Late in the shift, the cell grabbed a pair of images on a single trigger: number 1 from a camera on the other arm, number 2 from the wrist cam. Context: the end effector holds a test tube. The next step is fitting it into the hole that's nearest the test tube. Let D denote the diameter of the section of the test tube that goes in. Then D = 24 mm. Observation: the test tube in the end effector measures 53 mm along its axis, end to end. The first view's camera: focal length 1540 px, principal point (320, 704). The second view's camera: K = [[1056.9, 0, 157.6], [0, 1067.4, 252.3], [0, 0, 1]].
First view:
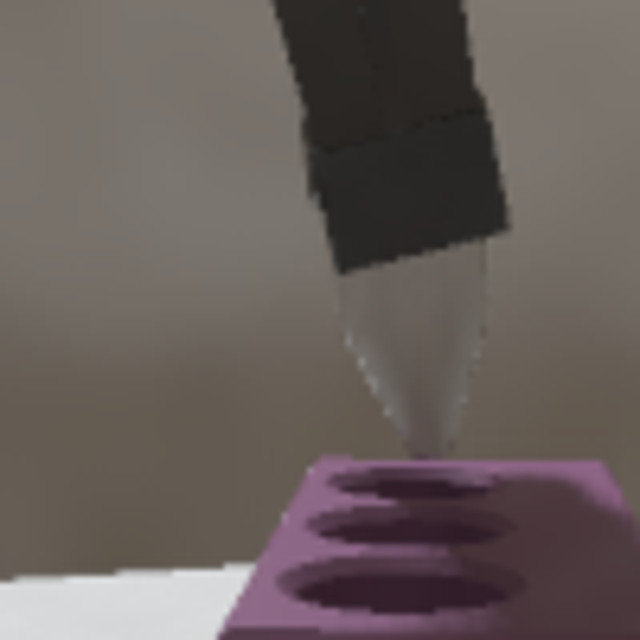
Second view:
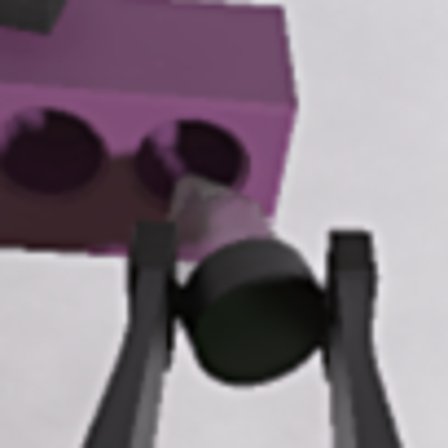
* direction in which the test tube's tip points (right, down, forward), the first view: [0.12, 0.99, 0.05]
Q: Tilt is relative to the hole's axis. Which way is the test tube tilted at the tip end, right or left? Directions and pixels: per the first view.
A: Right
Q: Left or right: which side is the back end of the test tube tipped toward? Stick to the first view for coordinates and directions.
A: Left
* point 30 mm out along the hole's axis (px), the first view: (420, 283)
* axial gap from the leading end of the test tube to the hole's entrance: 4.0 mm
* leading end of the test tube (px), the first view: (431, 456)
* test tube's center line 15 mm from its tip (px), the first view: (420, 360)
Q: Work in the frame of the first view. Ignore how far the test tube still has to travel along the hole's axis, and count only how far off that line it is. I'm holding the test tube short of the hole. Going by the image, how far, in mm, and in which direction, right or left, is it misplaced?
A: 2.1 mm, right
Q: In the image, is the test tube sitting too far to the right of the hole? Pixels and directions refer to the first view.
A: Yes
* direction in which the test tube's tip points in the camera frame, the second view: [-0.25, -0.58, 0.77]
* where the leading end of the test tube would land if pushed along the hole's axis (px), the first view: (430, 481)
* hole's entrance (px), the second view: (188, 168)
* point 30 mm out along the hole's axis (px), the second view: (189, 257)
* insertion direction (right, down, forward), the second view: [0.01, -0.69, 0.72]
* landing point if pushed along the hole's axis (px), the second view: (188, 175)
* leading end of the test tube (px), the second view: (188, 186)
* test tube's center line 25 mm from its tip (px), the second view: (220, 249)
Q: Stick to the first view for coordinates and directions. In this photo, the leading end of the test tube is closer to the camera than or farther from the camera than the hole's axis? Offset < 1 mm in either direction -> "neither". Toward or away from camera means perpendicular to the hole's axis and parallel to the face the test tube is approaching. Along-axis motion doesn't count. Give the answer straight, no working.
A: neither
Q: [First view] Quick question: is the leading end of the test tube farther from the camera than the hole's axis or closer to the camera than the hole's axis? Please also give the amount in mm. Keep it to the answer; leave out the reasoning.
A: 0.2 mm farther
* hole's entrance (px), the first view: (417, 482)
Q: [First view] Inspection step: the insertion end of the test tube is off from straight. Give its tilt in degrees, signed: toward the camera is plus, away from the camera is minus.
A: 15.0°
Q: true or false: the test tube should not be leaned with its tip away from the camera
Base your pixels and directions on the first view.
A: false
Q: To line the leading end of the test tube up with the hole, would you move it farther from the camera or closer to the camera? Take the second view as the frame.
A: closer
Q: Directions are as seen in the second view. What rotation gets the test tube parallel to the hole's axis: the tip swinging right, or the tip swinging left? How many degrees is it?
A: 15.5° right
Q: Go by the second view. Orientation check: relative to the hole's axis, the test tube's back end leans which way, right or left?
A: right
